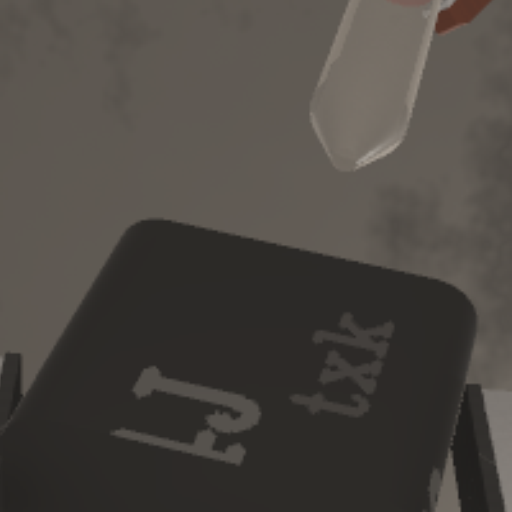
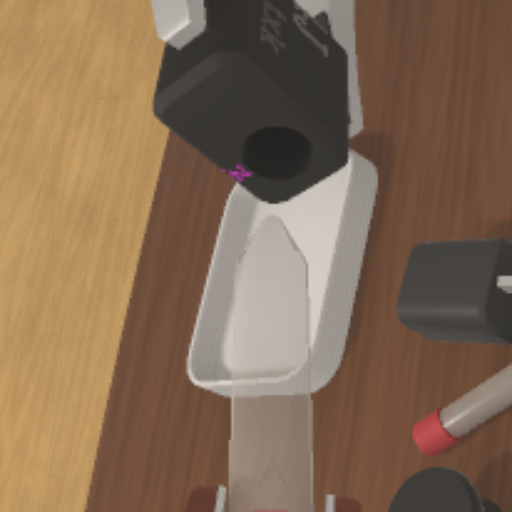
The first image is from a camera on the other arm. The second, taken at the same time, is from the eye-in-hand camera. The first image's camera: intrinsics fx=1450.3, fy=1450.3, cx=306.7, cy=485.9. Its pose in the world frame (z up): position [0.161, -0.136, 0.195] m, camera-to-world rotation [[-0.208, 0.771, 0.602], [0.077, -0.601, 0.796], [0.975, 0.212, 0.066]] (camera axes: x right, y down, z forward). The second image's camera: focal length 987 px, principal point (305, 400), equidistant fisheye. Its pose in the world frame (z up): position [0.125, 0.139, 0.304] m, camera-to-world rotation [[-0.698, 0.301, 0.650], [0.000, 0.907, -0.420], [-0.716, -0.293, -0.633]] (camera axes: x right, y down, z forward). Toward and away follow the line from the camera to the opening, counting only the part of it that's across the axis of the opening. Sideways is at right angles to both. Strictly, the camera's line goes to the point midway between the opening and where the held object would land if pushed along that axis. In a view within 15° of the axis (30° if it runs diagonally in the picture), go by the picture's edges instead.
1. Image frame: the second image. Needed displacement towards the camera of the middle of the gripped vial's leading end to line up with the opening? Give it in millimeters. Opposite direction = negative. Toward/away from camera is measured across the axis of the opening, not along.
-8.1

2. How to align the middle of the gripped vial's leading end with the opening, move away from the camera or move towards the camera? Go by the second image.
Away

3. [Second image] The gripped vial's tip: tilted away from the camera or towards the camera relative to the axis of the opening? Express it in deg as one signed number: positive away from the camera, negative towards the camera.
-1

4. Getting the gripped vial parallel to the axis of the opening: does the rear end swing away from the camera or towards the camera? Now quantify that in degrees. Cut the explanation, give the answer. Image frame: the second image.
1° towards
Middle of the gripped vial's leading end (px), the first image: (344, 160)
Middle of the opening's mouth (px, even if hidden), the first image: (238, 309)
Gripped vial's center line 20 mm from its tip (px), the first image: (368, 86)
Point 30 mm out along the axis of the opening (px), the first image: (297, 181)
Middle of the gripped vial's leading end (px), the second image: (272, 220)
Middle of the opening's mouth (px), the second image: (277, 153)
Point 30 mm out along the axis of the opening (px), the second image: (270, 258)
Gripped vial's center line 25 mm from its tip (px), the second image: (271, 327)
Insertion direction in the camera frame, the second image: [0.02, -0.83, 0.56]
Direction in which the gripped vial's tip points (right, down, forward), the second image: [-0.02, -0.84, 0.54]
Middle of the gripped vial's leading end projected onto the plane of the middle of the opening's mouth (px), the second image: (278, 124)
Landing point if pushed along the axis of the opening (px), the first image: (294, 280)

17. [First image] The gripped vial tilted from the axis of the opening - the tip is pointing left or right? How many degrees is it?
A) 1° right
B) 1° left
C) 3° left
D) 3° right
D

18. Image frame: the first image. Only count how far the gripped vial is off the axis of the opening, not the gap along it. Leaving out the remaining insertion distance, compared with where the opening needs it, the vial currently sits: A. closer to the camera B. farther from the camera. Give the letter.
A
